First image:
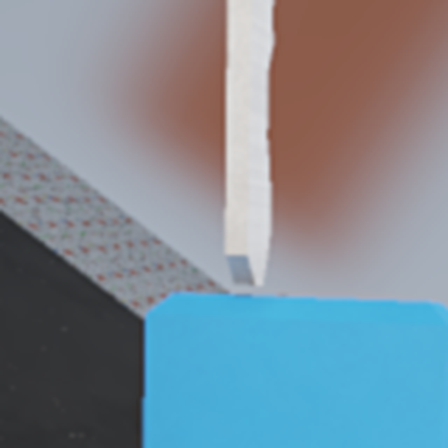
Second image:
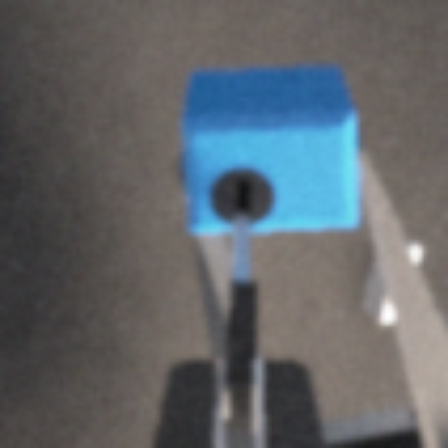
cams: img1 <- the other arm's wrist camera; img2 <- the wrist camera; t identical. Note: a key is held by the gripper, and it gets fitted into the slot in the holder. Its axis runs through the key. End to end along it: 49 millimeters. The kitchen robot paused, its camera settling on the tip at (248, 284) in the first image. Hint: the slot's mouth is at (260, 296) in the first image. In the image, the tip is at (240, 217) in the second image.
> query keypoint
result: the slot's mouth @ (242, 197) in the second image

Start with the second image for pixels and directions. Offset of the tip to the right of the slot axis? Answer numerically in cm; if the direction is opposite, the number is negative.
-0.03
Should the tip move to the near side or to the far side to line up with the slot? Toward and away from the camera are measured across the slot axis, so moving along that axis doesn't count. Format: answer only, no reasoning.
near side
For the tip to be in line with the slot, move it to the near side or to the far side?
near side
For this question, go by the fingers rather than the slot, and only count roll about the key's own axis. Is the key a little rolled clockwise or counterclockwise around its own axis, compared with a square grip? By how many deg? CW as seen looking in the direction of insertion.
Unclear from this view: probably between 11° clockwise and 21° counterclockwise. A closer look or another angle would help.
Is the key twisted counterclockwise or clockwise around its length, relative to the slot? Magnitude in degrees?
Unclear from this view: somewhere between 28° clockwise and 3° counterclockwise. A closer look or another angle would help.
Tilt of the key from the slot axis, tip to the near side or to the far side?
near side
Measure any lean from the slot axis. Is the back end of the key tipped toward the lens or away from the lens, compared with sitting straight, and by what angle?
Away from the lens, 2°
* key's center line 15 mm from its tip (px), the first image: (250, 134)
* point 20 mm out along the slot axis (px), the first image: (265, 101)
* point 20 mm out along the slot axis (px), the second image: (241, 251)
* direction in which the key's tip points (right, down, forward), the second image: [0.00, -0.29, 0.96]
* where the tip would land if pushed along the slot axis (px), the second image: (240, 215)
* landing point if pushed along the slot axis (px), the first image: (248, 295)
